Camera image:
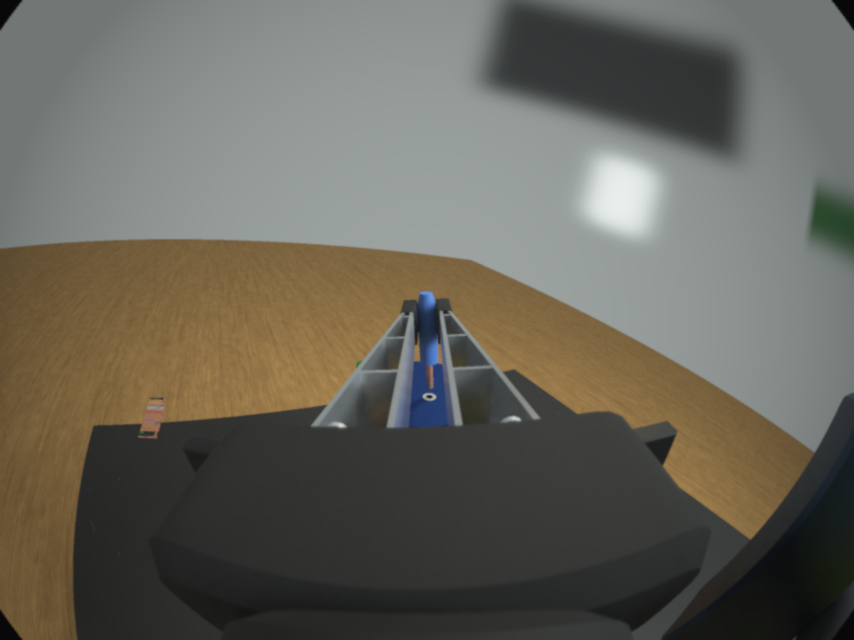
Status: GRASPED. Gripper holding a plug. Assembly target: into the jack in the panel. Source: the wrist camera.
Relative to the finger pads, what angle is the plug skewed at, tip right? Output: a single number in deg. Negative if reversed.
0
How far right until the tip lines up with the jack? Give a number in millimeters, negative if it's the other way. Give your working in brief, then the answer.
Tip at (430, 387), jack at (429, 396)
Gap along the axis ≈ 6.6 mm
Pushed straight in, it lands at (429, 396)
Its miss has a component of 0.2 px right
Scale that way ≈ 1.6 px/mm
Offset = 0.2 / 1.6 = 0.1 mm
Answer: -0.1
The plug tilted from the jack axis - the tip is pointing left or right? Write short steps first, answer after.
Tip at (430, 387)
50 mm back along its center line: (426, 310)
If it were straight, that would be at (435, 310)
The difference has a component of 8.9 px left
At about 1.8 px/mm, that's 8.9 / 1.8 = 4.9 mm
Its tail end leans asin(4.9 / 50) = 6° that way, so its tip points right
Answer: Right
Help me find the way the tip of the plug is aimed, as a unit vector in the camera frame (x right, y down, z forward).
[0.04, 0.95, 0.31]
